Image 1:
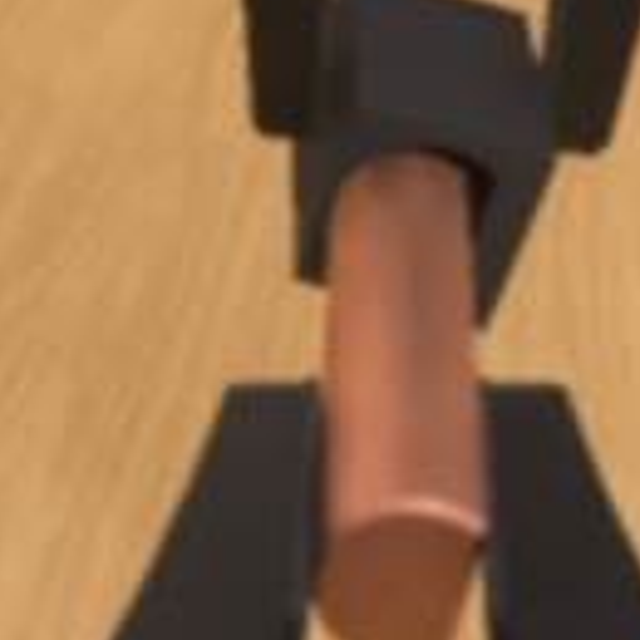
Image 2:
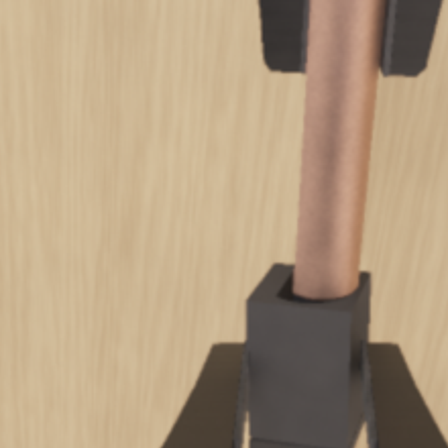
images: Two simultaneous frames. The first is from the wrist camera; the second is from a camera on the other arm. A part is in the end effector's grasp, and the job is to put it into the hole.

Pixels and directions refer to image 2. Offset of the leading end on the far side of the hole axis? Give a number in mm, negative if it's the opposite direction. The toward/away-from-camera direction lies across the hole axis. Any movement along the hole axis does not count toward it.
-0.5
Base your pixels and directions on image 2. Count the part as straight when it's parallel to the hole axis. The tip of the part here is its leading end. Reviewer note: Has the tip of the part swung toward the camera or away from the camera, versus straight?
The tip has swung 6° away from the camera.
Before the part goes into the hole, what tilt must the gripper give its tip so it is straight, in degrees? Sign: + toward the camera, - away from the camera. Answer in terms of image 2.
+6°
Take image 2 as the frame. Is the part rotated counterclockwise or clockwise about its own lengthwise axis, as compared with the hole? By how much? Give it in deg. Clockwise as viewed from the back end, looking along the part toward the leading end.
Counterclockwise, 7°
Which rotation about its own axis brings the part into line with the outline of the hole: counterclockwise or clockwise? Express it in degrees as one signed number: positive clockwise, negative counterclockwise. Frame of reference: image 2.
7
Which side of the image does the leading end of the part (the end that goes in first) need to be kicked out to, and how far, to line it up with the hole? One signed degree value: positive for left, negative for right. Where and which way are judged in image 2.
-3°
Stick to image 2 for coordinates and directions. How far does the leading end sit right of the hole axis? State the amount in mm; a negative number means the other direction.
1.6
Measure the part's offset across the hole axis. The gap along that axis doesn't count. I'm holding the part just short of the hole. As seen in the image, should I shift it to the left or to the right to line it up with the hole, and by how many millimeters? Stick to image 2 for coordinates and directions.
To the left, 1.6 mm
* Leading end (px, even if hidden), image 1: [408, 221]
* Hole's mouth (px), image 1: [424, 222]
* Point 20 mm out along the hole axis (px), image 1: [437, 340]
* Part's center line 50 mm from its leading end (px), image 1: [410, 495]
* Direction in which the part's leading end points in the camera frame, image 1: [-0.02, -0.47, 0.88]
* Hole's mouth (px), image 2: [310, 285]
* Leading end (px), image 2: [319, 282]
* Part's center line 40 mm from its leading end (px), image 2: [336, 61]
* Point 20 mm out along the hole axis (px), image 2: [311, 178]
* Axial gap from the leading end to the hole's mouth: 0.9 mm
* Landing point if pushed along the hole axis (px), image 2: [319, 287]
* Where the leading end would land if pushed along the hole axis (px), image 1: [407, 216]
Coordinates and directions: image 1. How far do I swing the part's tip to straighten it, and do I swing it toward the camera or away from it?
7°, toward the camera
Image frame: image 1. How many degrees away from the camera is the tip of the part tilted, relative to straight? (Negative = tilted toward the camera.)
7°
